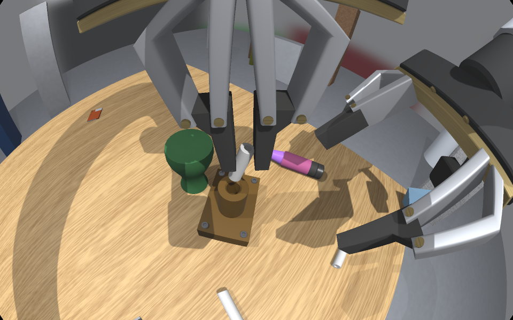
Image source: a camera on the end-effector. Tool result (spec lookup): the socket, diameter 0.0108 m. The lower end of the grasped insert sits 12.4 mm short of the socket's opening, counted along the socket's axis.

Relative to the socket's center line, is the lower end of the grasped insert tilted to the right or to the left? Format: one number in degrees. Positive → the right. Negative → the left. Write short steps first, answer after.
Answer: Lower end at [234, 176]
20 mm back along its center line: [243, 157]
If it were straight, that would be at [237, 157]
The difference has a component of 6.2 px to the right
At about 1.62 px/mm, that's 6.2 / 1.62 = 3.8 mm
Its upper end leans asin(3.8 / 20) = 11° that way, so its lower end points to the left
Final answer: -11
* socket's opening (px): [233, 187]
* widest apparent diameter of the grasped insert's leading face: 13 px
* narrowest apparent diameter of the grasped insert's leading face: 10 px
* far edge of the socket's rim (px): [234, 181]
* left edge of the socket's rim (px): [226, 186]
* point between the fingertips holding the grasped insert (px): [245, 158]
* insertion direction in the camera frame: [-0.16, 0.65, 0.74]
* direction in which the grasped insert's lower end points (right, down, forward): [-0.35, 0.63, 0.69]
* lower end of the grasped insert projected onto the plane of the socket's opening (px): [233, 185]
